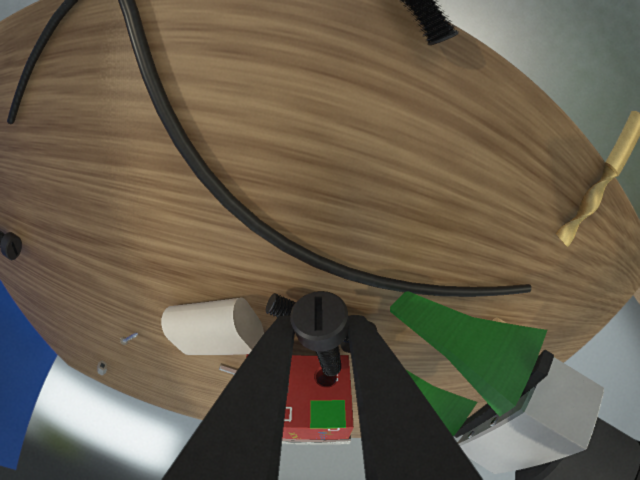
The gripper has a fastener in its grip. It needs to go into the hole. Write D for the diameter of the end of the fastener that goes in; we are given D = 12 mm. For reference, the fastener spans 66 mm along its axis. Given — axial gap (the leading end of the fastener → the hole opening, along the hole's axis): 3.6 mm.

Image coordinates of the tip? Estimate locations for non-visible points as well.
x=331, y=367
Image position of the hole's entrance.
x=326, y=376
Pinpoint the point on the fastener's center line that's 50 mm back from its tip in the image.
x=322, y=330
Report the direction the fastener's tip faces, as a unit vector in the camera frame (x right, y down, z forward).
[0.12, 0.73, 0.67]
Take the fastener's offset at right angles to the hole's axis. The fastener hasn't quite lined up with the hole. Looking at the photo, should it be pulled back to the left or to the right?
It should be pulled back to the left.
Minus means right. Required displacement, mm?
3.0 mm
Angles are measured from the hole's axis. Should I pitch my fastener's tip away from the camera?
No.
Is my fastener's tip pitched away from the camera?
Yes.
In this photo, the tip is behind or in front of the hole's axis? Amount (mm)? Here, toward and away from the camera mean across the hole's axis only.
Behind, 4.4 mm
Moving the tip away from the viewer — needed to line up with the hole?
No
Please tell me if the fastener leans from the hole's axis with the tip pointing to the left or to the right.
Right
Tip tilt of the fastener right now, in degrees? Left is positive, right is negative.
-5.3°
